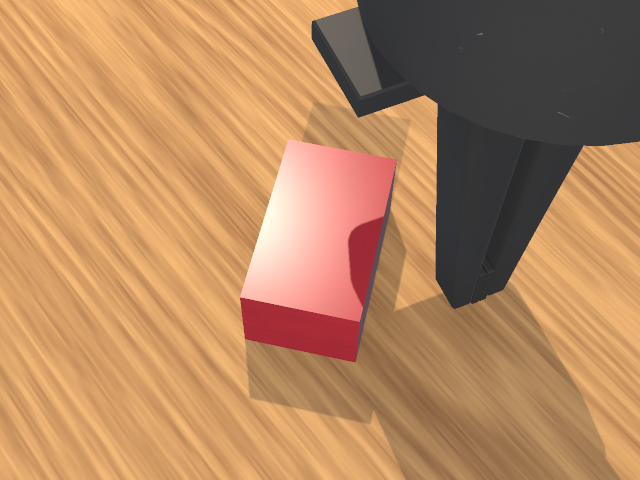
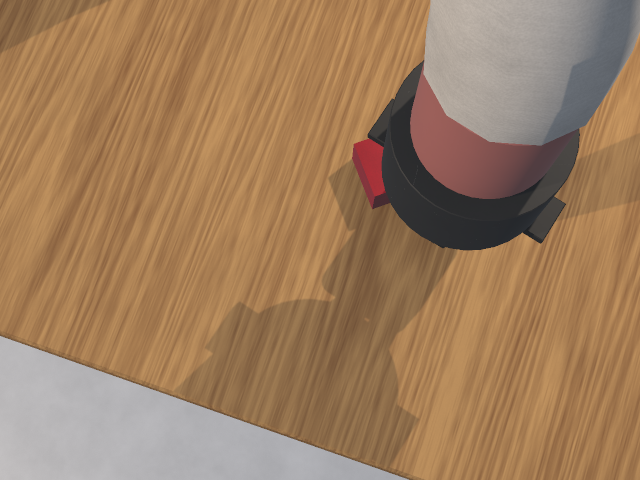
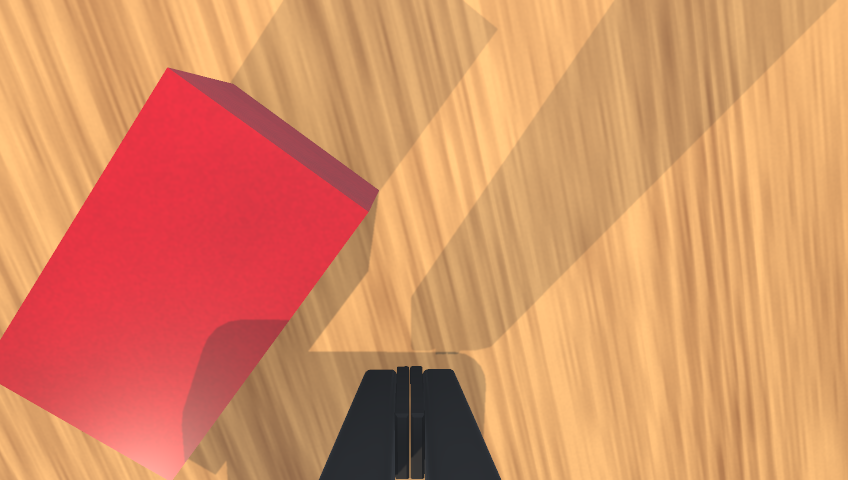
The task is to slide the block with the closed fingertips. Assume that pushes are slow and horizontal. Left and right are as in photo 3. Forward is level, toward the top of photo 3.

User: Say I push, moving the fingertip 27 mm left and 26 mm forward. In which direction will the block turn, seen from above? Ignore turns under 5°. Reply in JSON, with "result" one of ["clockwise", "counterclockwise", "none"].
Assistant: {"result": "counterclockwise"}
